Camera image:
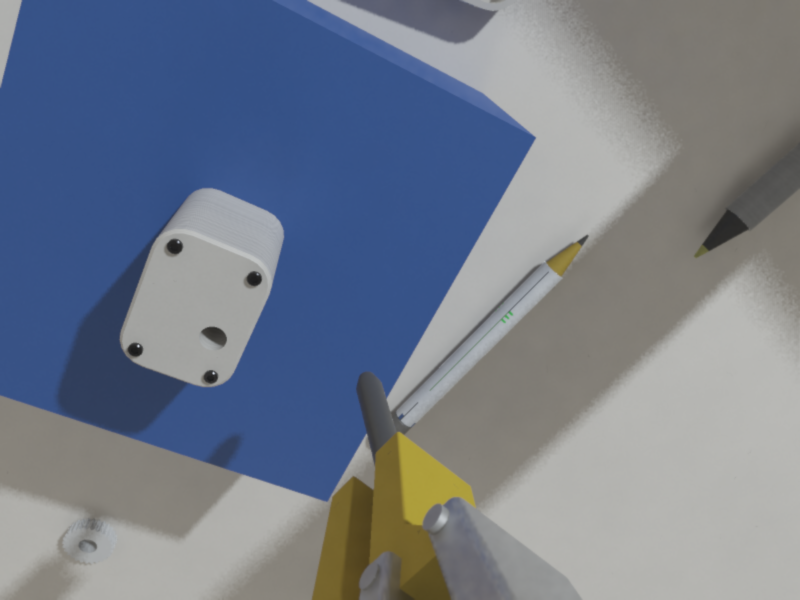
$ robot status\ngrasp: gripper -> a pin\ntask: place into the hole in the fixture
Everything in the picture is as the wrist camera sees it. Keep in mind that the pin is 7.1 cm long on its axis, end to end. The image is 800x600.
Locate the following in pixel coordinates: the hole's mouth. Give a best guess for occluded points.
[213, 338]
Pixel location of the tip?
[366, 378]
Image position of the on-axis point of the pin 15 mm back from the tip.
[375, 412]
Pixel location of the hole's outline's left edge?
[199, 336]
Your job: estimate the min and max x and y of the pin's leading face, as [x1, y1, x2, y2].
[358, 371, 374, 384]
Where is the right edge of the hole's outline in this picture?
[226, 340]
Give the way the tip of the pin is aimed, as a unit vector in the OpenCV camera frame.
[-0.21, -0.50, 0.84]
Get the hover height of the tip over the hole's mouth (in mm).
8.9
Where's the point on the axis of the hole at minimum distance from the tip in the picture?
[206, 354]
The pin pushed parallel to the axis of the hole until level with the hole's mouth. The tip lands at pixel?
[365, 361]
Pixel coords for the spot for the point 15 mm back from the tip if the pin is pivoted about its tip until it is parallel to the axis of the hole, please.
[368, 409]
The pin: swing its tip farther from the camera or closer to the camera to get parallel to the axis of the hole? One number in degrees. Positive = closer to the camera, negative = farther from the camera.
-3
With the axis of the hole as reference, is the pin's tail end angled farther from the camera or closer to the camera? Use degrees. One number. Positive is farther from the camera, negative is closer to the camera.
3
